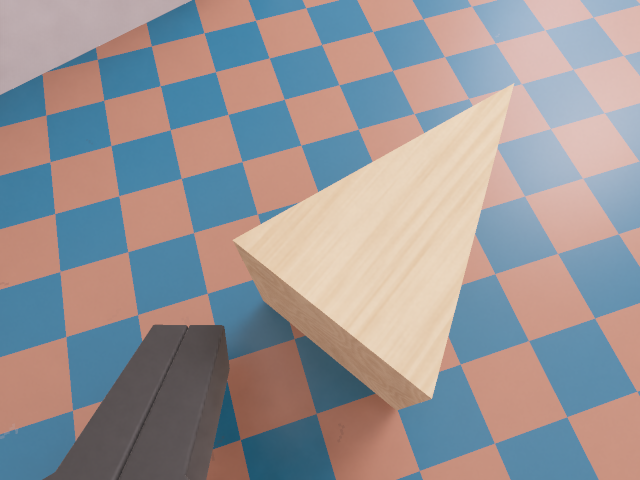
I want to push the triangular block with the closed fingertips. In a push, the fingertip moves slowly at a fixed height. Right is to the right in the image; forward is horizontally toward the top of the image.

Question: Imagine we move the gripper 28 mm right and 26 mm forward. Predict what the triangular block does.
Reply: It slides, and turns clockwise by about 30° (seen from above).

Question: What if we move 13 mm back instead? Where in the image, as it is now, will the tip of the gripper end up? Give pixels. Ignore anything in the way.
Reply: (184, 412)
